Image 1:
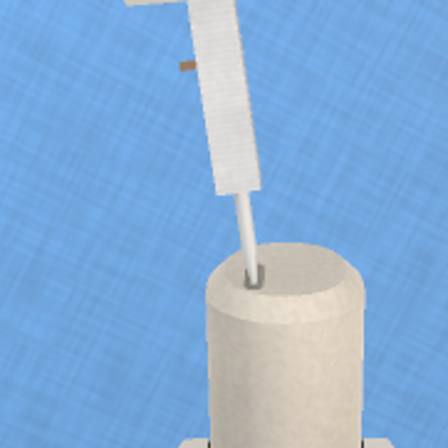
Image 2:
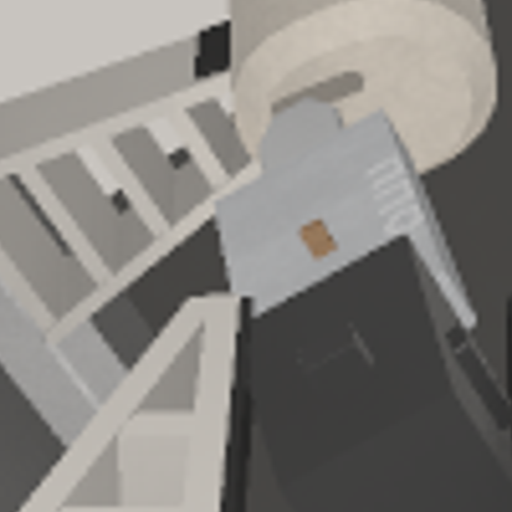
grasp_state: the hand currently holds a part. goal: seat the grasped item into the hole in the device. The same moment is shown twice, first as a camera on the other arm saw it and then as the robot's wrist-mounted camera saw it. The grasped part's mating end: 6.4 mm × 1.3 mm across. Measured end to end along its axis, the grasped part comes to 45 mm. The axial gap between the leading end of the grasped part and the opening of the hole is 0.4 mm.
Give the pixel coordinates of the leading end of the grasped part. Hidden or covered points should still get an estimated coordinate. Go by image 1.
[254, 280]

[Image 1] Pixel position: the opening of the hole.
[254, 276]

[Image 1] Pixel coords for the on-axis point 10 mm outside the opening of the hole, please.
[253, 184]

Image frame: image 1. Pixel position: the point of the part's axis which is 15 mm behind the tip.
[232, 134]

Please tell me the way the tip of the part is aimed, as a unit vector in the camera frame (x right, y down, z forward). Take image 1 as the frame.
[0.14, 0.97, 0.18]

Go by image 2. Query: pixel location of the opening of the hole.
[318, 95]

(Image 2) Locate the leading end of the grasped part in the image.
[292, 110]

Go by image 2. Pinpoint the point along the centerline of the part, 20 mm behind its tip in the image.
[336, 257]

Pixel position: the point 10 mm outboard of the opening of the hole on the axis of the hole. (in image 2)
[326, 188]

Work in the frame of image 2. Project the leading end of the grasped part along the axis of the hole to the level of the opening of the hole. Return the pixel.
[291, 107]

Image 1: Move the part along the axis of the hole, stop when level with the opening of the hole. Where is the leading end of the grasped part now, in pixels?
[254, 283]

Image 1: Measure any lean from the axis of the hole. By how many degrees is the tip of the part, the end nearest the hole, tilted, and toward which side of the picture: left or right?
7° to the right

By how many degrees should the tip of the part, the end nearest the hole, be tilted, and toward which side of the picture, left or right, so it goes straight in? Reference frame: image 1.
7° to the left

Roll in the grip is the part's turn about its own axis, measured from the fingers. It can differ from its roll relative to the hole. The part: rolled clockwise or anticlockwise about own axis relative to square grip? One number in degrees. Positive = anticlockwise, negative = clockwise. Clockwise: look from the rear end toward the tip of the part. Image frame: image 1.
28

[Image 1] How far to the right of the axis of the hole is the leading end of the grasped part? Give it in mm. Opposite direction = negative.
0

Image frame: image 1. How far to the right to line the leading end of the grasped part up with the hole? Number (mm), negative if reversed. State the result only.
0

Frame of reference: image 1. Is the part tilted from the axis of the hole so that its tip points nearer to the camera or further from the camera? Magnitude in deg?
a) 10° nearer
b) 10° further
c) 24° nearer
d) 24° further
a

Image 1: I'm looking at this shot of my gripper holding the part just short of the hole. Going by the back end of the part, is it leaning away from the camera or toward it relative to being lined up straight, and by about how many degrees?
Away from the camera, 10°

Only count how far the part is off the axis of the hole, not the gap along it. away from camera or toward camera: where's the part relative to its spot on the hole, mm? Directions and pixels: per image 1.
toward camera, 2 mm

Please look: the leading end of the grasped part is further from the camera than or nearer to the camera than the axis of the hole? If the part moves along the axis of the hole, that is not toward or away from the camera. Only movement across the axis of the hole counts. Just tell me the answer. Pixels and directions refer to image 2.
further

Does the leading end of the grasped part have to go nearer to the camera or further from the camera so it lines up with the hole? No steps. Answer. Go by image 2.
nearer
